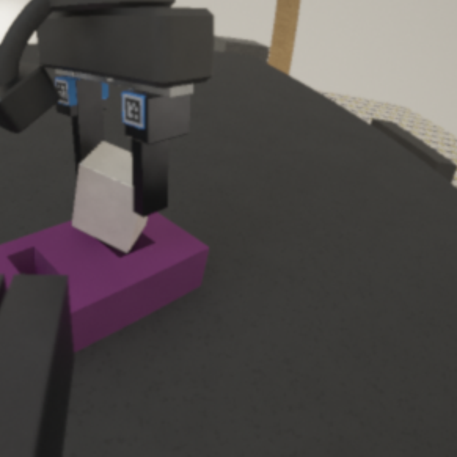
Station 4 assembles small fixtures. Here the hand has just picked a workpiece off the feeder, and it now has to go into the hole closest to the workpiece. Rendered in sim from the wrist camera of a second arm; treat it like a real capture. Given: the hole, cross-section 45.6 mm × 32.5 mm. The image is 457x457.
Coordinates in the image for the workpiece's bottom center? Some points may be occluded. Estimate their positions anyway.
(109, 226)
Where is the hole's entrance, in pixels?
(118, 234)
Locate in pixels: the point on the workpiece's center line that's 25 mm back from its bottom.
(114, 200)
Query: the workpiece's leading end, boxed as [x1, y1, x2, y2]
[73, 202, 143, 252]
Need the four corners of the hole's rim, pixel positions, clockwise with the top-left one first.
(82, 226), (117, 214), (156, 242), (119, 258)
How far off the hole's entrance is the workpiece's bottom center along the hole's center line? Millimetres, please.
7 mm
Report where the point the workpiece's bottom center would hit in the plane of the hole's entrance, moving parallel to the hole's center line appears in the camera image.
(108, 234)
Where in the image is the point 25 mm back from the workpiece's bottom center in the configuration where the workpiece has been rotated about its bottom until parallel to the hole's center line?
(110, 195)
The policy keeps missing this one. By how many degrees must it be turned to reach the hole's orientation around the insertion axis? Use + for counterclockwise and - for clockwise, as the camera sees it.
-28°
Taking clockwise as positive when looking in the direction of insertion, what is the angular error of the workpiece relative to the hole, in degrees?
-28°
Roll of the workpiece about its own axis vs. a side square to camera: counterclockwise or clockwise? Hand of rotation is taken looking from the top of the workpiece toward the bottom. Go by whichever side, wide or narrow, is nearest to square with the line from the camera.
clockwise
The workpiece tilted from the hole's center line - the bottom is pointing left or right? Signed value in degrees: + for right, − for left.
-7
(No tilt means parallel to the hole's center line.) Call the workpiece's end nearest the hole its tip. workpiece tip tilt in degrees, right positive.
-7
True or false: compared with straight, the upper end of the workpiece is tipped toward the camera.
True
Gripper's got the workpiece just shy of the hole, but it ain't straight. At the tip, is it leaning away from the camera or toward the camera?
Away
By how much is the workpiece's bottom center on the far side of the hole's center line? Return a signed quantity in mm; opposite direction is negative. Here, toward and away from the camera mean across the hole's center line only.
-1
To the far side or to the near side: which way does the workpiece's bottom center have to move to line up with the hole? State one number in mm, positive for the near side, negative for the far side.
-1
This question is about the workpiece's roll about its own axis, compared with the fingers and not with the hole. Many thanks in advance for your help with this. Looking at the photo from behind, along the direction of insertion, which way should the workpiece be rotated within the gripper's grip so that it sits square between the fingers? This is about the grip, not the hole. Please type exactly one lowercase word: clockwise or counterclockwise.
clockwise
